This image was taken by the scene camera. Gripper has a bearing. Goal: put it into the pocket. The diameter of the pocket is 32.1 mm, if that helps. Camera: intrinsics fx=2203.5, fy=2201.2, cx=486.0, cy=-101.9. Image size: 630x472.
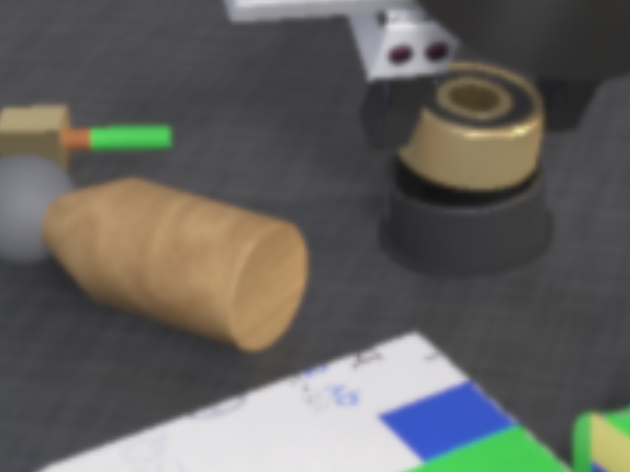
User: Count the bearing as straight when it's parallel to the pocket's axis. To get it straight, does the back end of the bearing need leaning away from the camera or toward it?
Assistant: Away from the camera

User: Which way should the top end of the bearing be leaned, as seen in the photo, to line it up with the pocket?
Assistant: Left

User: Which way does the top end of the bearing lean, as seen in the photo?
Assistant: Right
